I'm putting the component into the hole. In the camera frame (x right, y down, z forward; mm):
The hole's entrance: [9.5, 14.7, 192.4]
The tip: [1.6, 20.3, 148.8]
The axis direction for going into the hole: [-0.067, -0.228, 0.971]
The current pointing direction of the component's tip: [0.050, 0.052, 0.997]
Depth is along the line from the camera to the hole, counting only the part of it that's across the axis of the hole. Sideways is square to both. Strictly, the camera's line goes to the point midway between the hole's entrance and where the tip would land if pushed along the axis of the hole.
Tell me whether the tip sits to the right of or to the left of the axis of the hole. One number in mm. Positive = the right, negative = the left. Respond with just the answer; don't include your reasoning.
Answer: -9.1
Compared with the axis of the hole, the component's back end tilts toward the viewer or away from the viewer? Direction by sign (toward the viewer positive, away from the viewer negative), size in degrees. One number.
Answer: 17
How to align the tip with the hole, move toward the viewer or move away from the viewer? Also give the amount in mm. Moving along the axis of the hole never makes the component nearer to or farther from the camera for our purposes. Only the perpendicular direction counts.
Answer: Away, 7.4 mm
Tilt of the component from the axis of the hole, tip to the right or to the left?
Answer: Right
